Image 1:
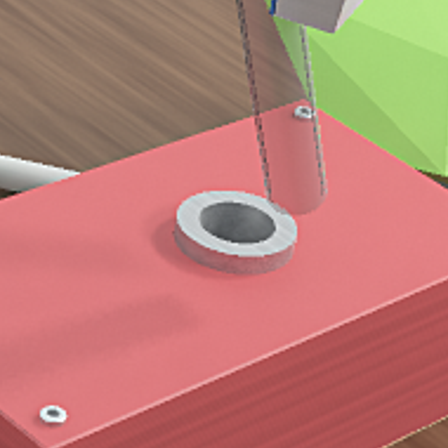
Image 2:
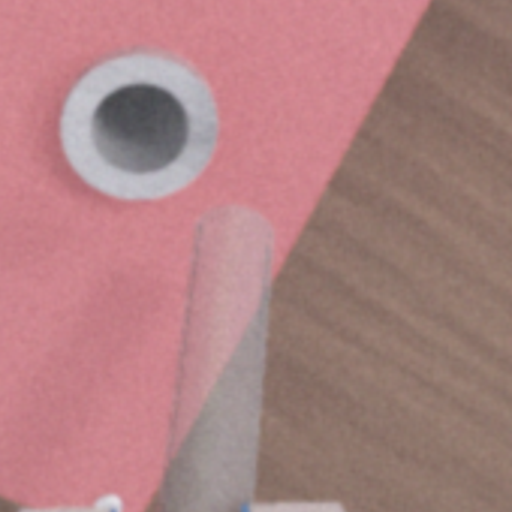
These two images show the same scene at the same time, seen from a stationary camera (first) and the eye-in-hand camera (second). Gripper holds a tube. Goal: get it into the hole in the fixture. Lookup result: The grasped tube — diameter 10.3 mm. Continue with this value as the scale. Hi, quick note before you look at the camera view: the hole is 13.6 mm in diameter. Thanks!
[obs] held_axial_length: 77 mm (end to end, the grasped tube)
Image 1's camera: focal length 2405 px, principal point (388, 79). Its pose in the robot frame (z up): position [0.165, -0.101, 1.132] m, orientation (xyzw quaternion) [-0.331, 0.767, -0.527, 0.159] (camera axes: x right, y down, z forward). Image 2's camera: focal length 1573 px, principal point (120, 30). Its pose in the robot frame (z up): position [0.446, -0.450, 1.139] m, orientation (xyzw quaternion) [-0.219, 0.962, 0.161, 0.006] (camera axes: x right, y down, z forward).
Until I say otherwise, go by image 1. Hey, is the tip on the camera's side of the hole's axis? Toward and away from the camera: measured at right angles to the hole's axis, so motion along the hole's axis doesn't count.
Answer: yes
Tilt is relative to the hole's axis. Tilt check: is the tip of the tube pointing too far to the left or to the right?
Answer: right
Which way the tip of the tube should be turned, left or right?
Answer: It should be turned to the left.
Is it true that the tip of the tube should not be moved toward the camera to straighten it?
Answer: No
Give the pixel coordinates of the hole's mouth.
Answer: (237, 222)
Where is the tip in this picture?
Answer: (296, 193)
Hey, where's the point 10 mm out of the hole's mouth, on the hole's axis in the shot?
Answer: (246, 173)
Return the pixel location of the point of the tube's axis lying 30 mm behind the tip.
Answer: (278, 63)
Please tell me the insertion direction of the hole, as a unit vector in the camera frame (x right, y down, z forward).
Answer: [-0.18, 0.87, 0.45]
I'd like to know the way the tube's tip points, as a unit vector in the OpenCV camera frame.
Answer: [0.07, 0.73, 0.68]
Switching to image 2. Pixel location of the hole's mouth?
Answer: (139, 129)
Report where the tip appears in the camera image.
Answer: (234, 232)
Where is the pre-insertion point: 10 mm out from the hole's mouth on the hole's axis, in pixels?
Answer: (142, 160)
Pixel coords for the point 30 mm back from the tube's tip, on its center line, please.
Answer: (213, 425)
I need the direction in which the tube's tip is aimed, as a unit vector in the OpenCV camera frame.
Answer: [0.13, -0.64, 0.76]
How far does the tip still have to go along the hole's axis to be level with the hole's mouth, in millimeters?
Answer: 14.5 mm
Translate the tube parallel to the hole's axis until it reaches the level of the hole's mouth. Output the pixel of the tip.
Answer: (225, 183)
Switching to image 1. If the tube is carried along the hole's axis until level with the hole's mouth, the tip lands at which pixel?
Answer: (283, 265)
